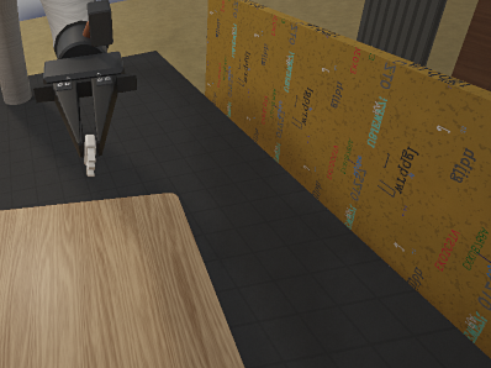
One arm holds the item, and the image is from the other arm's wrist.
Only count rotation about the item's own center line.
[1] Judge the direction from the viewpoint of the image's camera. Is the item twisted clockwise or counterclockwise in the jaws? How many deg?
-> 10 deg clockwise
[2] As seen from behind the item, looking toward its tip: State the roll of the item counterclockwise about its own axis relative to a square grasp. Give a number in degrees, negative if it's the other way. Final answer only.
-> 10
